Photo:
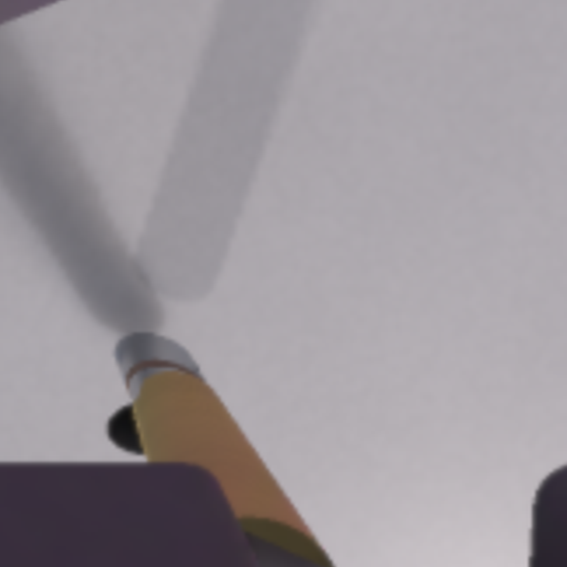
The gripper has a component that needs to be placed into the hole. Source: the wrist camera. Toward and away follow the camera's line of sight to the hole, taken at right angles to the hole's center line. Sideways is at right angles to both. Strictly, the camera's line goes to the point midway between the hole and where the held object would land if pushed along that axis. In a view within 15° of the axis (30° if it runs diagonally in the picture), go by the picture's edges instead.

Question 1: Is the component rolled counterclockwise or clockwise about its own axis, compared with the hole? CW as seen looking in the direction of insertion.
Clockwise
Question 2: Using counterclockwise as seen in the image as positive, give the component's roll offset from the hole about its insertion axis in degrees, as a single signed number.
-26
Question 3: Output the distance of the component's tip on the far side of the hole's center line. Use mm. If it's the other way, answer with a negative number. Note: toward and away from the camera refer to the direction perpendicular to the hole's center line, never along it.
-5
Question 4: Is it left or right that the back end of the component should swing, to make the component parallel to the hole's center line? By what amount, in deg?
0 degrees
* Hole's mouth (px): (152, 428)
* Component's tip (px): (155, 361)
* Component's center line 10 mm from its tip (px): (190, 436)
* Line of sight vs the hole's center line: 27 degrees
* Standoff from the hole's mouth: 2 mm
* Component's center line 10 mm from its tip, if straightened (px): (190, 436)
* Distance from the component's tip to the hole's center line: 5 mm
